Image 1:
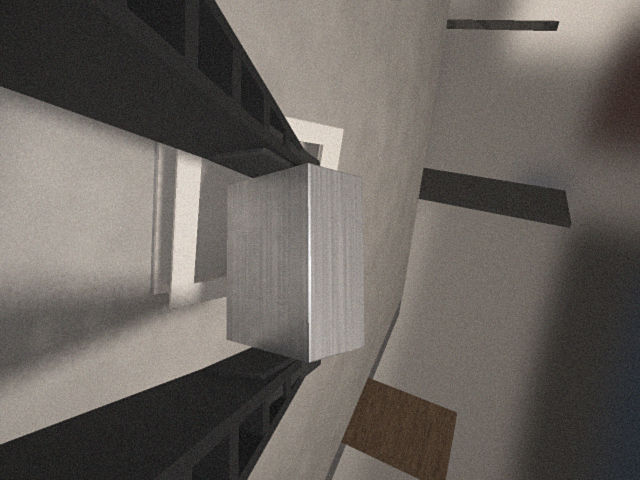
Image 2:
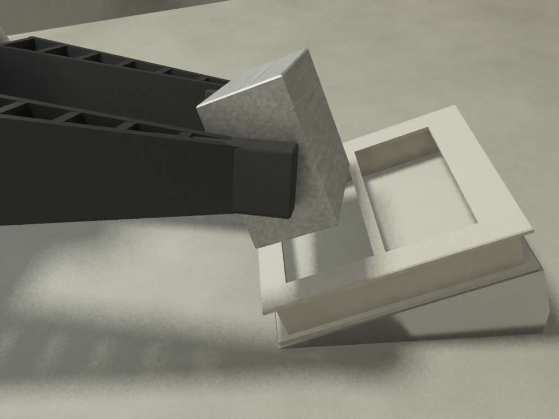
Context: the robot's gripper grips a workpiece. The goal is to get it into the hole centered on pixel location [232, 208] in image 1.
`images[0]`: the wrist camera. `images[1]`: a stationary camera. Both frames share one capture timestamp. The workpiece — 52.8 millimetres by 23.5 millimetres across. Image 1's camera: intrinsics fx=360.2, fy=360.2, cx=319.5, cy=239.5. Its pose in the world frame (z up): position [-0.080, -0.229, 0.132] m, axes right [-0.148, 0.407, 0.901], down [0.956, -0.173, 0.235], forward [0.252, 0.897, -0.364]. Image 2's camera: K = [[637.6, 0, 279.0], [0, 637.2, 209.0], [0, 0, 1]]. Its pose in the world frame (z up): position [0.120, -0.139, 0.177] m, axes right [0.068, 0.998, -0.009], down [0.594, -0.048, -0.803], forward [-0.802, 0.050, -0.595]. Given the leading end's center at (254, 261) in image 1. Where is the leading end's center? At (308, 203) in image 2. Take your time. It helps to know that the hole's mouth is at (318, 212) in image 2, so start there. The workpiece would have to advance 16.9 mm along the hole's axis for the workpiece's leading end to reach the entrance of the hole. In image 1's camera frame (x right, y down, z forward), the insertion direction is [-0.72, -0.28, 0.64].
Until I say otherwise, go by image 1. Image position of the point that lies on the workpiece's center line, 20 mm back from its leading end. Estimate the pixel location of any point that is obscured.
(290, 261)
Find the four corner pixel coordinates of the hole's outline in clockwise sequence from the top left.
(203, 126), (269, 136), (254, 272), (193, 283)
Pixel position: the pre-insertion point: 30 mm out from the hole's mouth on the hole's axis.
(282, 228)
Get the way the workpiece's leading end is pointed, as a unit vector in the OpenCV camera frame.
[-0.71, 0.05, 0.70]
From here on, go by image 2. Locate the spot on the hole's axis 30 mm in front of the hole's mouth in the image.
(289, 141)
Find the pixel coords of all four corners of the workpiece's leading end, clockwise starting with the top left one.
(286, 186), (349, 166), (337, 225), (257, 248)
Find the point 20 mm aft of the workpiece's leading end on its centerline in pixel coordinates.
(284, 142)
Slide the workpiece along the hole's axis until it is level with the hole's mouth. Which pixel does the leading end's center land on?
(324, 242)
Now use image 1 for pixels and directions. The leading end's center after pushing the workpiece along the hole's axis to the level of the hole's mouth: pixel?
(229, 248)
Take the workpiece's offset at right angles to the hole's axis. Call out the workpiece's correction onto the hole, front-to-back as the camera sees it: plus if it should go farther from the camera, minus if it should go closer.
-6.9 mm
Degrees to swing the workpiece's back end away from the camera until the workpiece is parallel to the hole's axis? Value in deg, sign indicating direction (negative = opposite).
+9
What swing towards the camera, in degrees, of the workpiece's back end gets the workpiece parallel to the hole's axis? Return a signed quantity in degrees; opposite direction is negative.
-9
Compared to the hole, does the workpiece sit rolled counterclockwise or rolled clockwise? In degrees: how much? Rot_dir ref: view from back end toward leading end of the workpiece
7° clockwise
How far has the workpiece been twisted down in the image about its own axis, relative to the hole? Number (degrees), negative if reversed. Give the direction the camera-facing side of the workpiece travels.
-7
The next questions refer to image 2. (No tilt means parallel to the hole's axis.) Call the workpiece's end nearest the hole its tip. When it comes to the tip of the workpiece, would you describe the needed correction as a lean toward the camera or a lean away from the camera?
Away
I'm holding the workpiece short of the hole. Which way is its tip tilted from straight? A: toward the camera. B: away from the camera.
A
